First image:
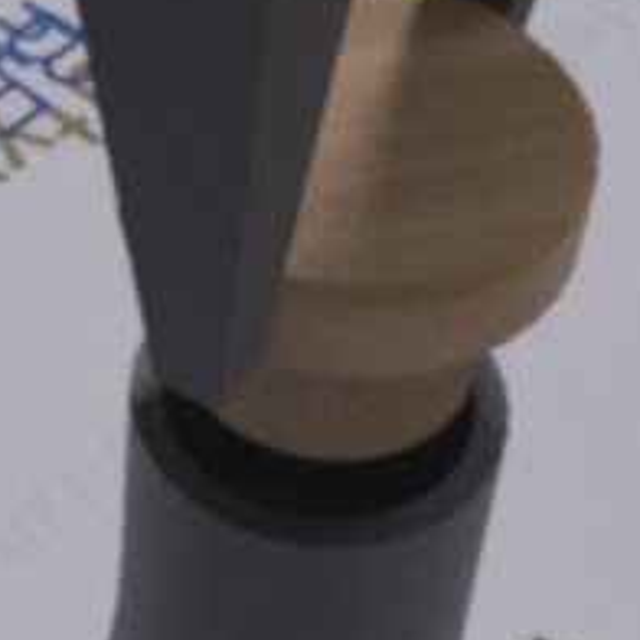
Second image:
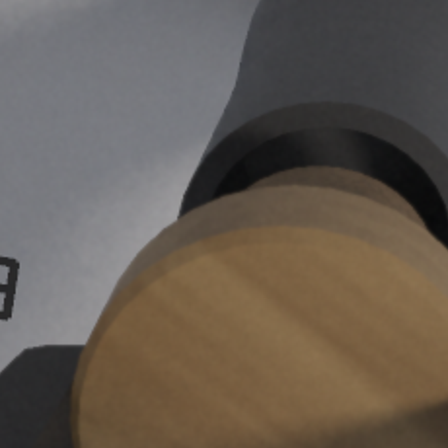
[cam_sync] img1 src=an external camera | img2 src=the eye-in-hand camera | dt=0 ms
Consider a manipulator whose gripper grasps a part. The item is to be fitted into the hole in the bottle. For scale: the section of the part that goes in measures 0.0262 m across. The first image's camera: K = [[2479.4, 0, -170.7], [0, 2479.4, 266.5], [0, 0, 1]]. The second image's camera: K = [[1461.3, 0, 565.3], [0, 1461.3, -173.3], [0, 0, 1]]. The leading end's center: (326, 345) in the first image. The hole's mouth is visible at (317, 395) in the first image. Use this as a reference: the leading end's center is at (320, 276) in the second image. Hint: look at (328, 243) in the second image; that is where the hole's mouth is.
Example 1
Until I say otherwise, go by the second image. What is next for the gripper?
It's lined up and straight, so slide it straight in.
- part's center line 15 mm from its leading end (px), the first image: (343, 223)
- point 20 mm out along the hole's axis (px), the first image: (339, 236)
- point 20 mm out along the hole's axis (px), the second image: (303, 343)
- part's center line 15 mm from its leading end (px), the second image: (300, 356)
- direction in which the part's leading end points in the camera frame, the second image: [-0.04, -0.20, 0.98]
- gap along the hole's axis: 6.8 mm
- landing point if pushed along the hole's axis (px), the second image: (327, 245)
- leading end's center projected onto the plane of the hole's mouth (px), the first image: (319, 397)
